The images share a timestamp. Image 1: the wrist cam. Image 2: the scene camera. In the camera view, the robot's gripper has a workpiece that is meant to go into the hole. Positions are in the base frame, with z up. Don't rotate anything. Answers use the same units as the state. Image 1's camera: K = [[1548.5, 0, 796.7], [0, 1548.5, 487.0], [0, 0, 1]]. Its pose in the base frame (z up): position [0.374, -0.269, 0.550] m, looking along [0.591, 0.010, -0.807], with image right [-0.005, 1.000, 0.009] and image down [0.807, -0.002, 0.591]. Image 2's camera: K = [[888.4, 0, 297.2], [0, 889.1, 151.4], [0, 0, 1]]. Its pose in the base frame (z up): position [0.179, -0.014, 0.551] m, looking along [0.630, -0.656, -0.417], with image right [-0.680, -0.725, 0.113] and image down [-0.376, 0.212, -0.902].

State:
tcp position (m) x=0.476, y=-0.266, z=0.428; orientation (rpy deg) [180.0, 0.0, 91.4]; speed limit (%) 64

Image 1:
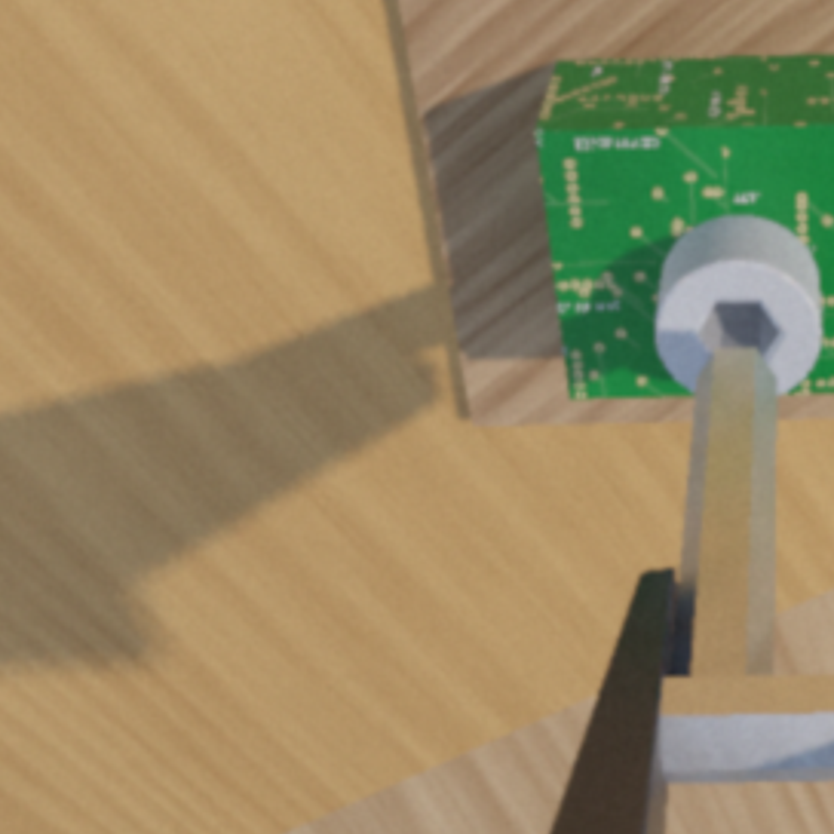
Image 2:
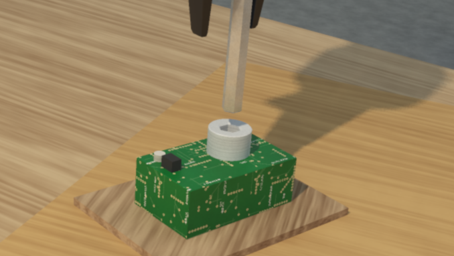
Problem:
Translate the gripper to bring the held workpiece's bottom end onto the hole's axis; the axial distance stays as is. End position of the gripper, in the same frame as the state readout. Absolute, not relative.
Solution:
x=0.476, y=-0.266, z=0.428
